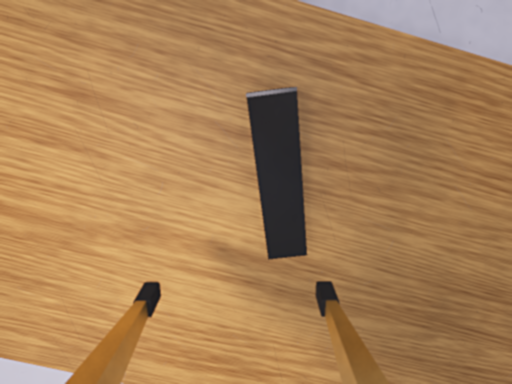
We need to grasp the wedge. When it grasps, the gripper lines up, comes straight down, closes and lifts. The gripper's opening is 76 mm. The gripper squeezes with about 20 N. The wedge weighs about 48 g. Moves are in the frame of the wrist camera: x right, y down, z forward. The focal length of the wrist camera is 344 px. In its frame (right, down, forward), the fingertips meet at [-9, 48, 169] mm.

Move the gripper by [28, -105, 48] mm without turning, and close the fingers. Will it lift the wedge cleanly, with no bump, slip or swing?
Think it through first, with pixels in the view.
Open fingertips: [226, 102] and [346, 101]
Their height above the table: 4 mm
Way in: clear.
The fingers overlap it by 24 mm from their tips.
Width at the pads: 28 mm
Once gripped, the pads press on it head-on.
Weight: about 48 g
Center of mass: [277, 158], 36 mm horizontally from the middle of where it's gripped
The pads can hold that.
Answer: Yes
